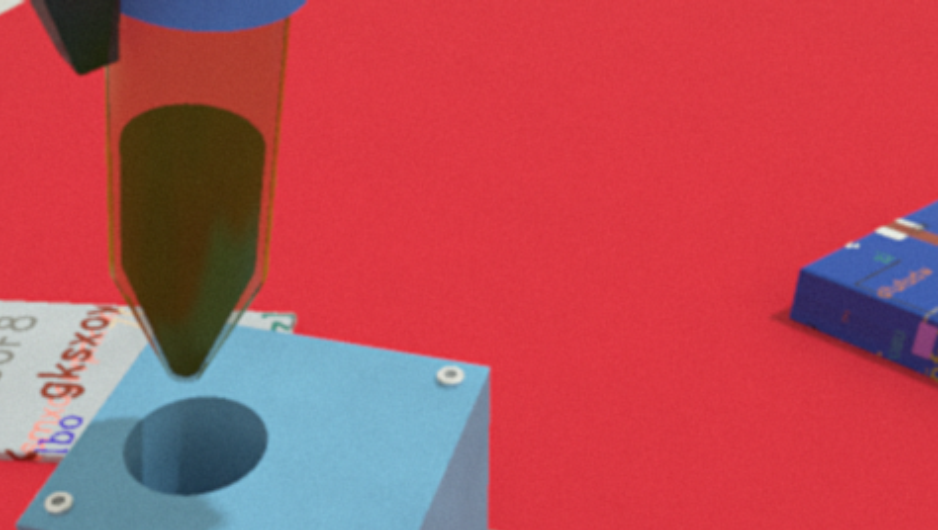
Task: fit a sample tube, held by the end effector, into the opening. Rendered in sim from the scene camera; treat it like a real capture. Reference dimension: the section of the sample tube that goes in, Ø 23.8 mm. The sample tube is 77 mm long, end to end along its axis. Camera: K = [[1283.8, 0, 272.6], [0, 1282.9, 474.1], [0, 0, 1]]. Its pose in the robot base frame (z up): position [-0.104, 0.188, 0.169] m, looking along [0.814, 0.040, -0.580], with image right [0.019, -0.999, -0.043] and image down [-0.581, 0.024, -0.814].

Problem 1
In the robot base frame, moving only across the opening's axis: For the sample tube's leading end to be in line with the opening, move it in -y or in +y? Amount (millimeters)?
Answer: +y, 0.4 mm
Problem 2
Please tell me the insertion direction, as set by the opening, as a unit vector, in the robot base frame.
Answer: [0.15, -0.06, -0.99]
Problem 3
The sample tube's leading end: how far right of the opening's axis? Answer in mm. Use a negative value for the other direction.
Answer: 0.6
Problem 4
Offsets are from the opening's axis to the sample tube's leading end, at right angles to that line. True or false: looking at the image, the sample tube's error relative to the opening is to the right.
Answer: True
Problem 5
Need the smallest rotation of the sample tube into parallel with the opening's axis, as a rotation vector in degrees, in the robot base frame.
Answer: [-10, 3, -2]
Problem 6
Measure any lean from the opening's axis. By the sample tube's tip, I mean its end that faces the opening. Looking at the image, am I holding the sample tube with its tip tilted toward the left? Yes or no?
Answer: Yes
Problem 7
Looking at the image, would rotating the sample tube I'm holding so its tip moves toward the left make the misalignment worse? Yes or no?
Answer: Yes
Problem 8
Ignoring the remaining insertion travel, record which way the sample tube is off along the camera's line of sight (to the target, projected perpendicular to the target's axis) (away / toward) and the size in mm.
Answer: Away, 0.9 mm
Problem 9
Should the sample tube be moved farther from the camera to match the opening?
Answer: No
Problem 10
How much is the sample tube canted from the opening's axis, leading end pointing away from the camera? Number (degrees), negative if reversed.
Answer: 4.7
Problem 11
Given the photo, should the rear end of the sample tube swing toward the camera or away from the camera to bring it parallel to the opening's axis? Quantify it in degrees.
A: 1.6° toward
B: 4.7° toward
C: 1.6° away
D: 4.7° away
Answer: D
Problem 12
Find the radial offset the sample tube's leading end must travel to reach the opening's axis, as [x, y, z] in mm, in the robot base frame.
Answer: [-1.0, 0.4, -0.2]
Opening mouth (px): (195, 444)
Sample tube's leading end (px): (184, 370)
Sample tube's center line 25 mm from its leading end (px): (189, 244)
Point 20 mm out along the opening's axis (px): (177, 351)
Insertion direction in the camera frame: [0.10, 0.72, 0.69]
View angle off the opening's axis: 48.4°
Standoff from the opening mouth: 15.2 mm
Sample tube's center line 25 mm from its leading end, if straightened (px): (159, 240)
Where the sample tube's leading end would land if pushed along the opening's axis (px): (198, 439)
